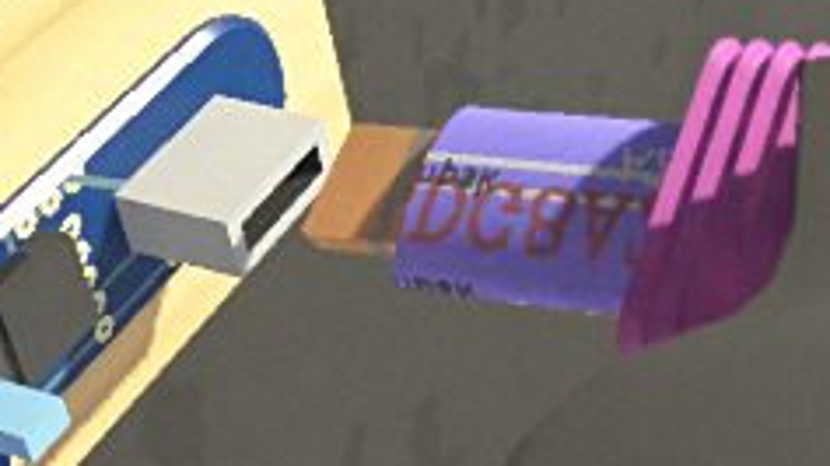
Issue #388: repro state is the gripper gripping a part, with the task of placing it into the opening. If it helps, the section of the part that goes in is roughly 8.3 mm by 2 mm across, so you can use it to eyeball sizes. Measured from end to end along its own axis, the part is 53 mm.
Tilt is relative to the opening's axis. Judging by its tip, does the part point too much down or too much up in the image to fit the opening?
down

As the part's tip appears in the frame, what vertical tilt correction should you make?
Tip tilted up

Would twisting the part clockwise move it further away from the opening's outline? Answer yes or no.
No

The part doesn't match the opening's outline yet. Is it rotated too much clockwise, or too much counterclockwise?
It's rotated too much counterclockwise.

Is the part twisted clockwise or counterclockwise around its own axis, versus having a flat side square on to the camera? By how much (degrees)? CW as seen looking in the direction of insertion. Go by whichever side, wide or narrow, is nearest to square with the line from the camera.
25° clockwise

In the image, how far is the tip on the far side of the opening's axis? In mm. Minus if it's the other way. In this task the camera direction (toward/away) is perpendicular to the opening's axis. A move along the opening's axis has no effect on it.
-4.7

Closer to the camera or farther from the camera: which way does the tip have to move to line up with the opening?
Farther

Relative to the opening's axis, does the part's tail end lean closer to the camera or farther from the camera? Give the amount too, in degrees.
6° closer

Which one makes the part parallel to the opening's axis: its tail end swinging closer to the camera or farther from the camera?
Farther
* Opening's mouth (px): (283, 196)
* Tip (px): (333, 184)
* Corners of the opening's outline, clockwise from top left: (316, 142), (323, 170), (248, 253), (240, 224)
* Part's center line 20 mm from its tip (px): (587, 211)
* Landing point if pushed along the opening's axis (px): (252, 165)
